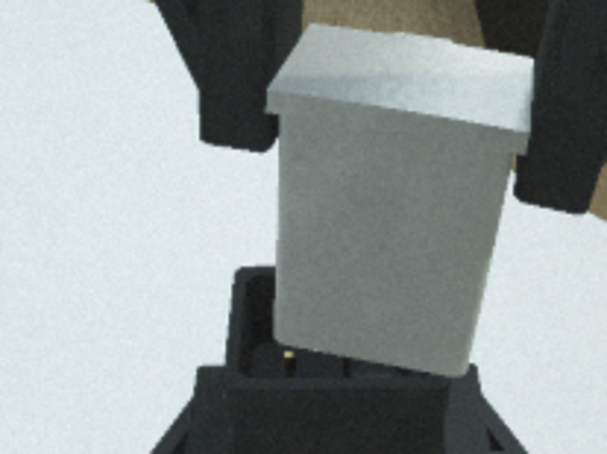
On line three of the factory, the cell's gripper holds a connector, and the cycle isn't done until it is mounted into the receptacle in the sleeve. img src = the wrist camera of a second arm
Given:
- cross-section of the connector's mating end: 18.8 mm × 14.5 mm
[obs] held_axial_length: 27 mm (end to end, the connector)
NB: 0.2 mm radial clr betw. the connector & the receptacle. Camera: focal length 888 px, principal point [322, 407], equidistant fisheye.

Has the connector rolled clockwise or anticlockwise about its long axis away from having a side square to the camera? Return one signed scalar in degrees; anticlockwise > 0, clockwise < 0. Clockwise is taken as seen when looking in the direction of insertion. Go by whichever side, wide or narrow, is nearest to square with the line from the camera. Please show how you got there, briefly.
Across its leading end, its midline runs from [288, 298] to [472, 332]
Square to the camera, that would run from [287, 303] to [472, 327]
So it's rolled about 5° clockwise
So: -5

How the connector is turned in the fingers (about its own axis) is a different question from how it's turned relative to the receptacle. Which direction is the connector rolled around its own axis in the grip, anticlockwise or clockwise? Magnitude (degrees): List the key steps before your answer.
Across its leading end, its midline runs from [288, 298] to [472, 332]
Square in the fingers, that would run from [288, 298] to [472, 332]
So it's rolled about 0°
So: 0°

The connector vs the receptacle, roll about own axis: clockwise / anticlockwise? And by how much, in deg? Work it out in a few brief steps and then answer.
Across its leading end, its midline runs from [288, 298] to [472, 332]
Matched to the receptacle, that would run from [286, 311] to [472, 319]
So it's rolled about 12° clockwise
So: 12° clockwise

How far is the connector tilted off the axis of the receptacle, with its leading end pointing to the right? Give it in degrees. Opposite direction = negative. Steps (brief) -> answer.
Leading end at [380, 315]
20 mm back along its center line: [401, 141]
If it were straight, that would be at [386, 149]
The difference has a component of 16.2 px to the right
At about 11.64 px/mm, that's 16.2 / 11.64 = 1.4 mm
Its rear end leans asin(1.4 / 20) = 4° that way, so its leading end points to the left
So: -4

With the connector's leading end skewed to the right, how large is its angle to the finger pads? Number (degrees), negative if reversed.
1

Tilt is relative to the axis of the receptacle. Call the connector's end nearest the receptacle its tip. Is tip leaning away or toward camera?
toward

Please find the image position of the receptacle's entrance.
[336, 322]

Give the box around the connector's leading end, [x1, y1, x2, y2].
[270, 257, 478, 381]

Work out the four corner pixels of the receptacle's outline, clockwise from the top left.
[246, 274], [425, 272], [437, 376], [236, 378]

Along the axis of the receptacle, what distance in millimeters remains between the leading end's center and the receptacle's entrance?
1.2 mm

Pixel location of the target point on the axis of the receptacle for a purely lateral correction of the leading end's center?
[336, 314]

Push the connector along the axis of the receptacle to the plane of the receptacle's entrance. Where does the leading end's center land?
[379, 323]
